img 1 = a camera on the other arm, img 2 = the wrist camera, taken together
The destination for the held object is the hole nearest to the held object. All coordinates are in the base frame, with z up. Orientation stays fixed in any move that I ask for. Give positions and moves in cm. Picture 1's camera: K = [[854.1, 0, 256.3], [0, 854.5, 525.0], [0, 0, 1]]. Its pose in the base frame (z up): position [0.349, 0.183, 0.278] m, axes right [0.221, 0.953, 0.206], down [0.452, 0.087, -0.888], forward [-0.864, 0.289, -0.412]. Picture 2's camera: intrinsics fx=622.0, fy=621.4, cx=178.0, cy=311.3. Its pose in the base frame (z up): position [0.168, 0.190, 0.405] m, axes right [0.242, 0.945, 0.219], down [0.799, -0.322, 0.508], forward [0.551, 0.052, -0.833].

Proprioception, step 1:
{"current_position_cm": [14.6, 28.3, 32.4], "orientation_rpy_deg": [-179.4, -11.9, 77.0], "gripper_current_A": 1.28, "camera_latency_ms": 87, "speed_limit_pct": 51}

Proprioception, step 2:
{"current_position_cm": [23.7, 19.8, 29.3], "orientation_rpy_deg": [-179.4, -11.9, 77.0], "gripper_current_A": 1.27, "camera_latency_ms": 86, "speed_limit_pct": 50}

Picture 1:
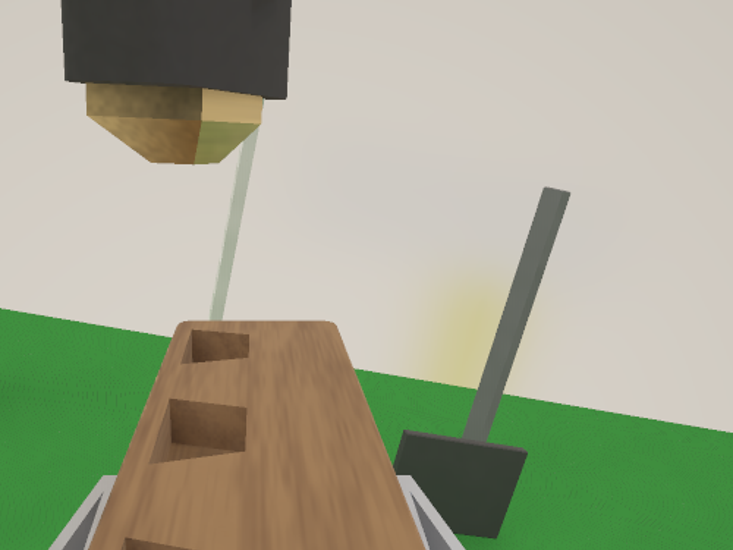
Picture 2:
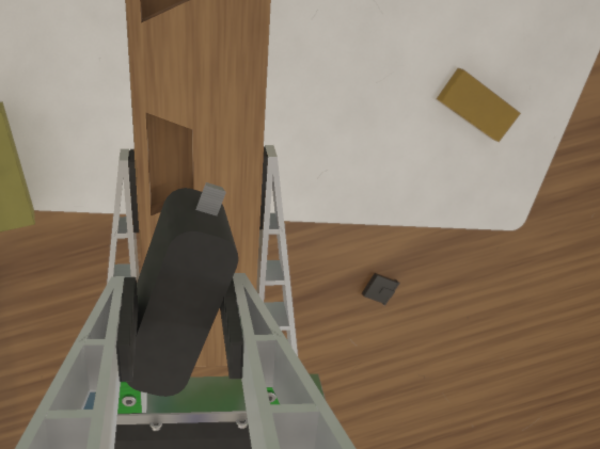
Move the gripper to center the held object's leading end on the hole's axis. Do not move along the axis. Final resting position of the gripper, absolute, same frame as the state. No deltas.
[22.8, 20.0, 29.3]
